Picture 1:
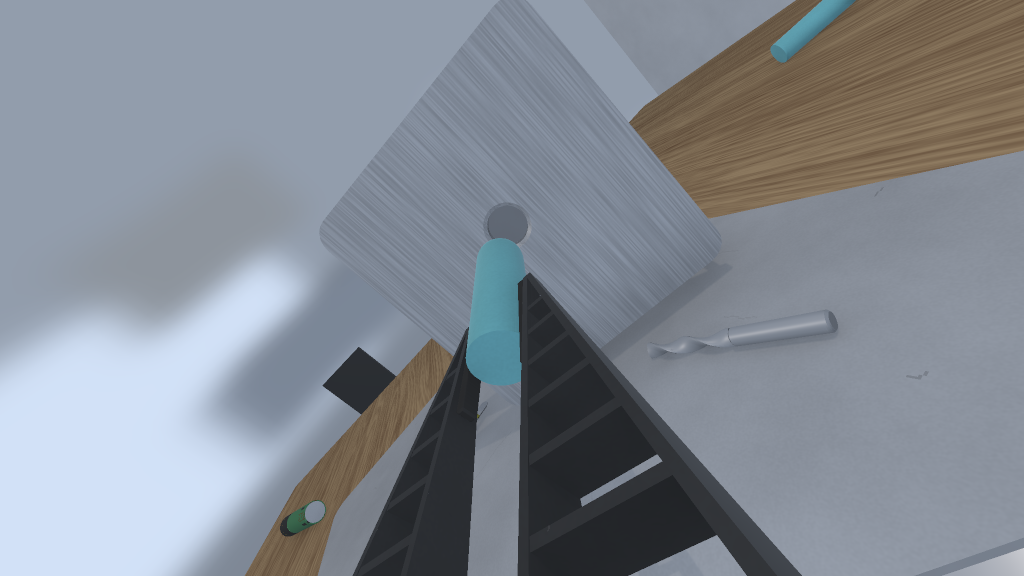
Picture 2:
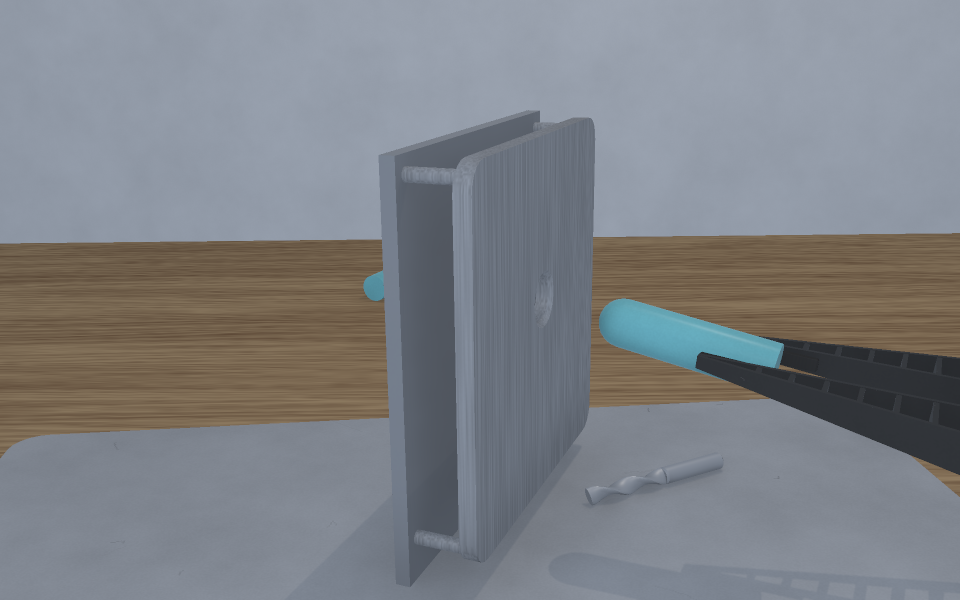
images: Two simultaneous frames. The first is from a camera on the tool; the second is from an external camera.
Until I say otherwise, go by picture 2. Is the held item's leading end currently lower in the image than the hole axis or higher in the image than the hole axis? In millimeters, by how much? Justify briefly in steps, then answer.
Tip at (600, 316), hole at (544, 299)
Gap along the axis ≈ 22.9 mm
Pushed straight in, it lands at (539, 309)
Its miss has a component of 10.8 px down in the image
Scale that way ≈ 2.73 px/mm
Offset = 10.8 / 2.73 = 4.0 mm
So: lower, 4.0 mm

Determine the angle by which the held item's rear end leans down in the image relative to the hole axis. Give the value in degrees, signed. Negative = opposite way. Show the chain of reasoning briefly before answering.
Tip at (600, 316)
50 mm back along its center line: (740, 358)
If it were straight, that would be at (745, 332)
The difference has a component of 26.4 px down in the image
At about 2.97 px/mm, that's 26.4 / 2.97 = 8.9 mm
Its rear end leans asin(8.9 / 50) = 10° that way, so its tip points up in the image
So: 10

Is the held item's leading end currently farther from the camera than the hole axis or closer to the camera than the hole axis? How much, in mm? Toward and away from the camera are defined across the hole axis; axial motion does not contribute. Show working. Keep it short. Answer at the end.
Tip at (600, 316), hole at (544, 299)
Gap along the axis ≈ 22.9 mm
Pushed straight in, it lands at (539, 309)
Its miss has a component of 3.2 px closer to the camera
Scale that way ≈ 0.84 px/mm
Offset = 3.2 / 0.84 = 3.8 mm
So: closer, 3.8 mm
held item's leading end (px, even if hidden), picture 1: (500, 252)
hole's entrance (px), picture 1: (507, 227)
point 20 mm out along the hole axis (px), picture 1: (504, 237)
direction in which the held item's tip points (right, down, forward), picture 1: [-0.04, -0.50, 0.86]
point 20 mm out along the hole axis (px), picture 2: (597, 304)
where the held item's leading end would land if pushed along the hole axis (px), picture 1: (503, 238)

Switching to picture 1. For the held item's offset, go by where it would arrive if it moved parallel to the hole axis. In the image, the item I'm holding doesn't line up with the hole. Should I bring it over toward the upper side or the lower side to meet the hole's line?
upper

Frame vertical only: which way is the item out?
Toward the bottom

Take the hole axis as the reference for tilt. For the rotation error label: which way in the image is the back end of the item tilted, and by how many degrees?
Right, 4°

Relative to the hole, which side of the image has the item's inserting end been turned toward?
Left
